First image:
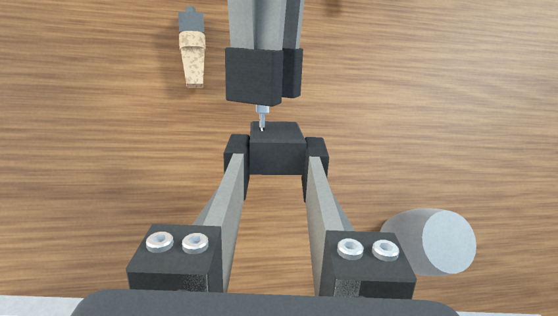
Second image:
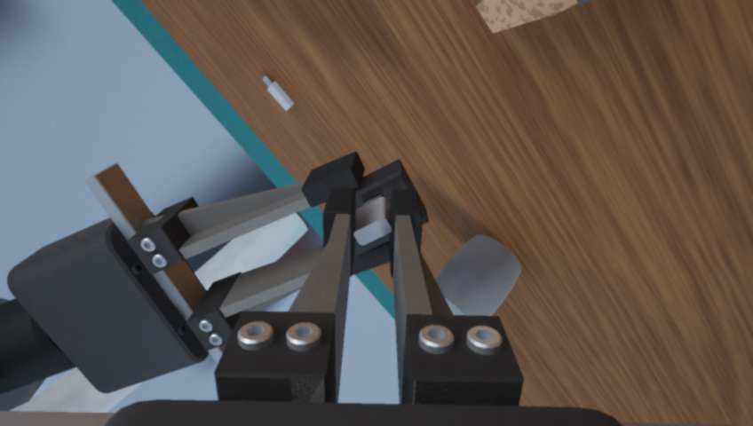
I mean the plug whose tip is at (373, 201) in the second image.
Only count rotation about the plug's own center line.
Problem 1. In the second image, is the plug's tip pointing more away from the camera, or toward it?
away
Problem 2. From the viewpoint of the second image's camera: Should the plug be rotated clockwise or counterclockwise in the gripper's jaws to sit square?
clockwise
